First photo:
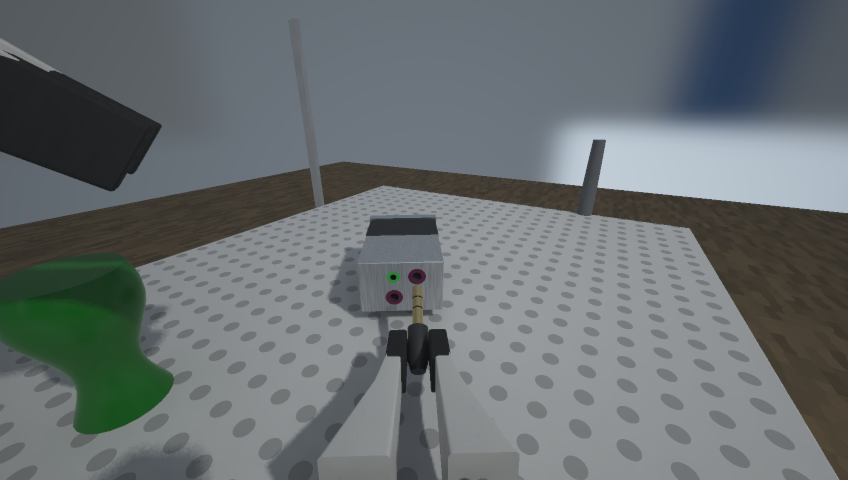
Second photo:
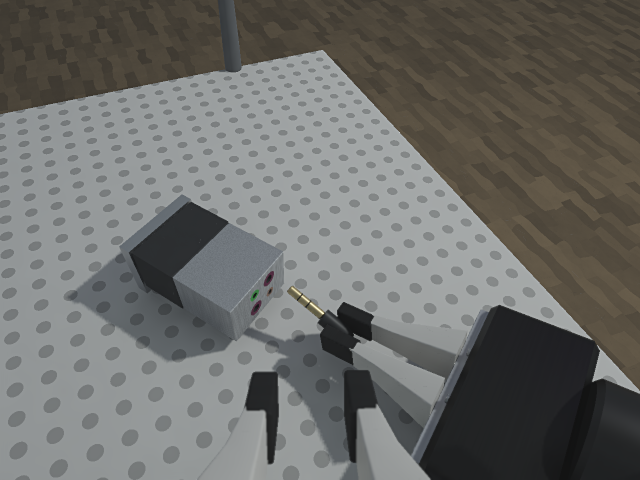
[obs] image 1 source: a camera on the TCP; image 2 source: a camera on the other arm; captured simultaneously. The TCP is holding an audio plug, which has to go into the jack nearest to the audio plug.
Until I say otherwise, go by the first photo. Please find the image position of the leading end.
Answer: [417, 286]

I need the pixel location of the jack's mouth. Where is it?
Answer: [417, 276]

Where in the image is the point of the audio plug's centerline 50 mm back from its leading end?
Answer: [418, 362]

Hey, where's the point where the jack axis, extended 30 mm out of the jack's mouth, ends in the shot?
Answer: [418, 301]

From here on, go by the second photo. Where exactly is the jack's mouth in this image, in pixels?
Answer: [268, 278]

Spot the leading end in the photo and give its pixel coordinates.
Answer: [289, 288]

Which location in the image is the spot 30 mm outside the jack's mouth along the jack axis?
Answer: [304, 298]

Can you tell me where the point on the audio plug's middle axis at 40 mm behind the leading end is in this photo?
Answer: [334, 325]

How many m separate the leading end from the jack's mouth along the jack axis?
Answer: 0.0174 m

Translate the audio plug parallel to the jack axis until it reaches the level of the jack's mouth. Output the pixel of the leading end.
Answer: [268, 276]

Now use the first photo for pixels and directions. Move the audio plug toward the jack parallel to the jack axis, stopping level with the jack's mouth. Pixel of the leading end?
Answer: [416, 273]

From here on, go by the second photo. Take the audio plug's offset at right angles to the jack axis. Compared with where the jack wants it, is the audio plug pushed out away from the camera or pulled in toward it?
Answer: Pulled in

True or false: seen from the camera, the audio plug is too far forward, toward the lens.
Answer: True

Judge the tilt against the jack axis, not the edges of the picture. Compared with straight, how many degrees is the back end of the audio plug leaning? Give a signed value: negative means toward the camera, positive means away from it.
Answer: +17°
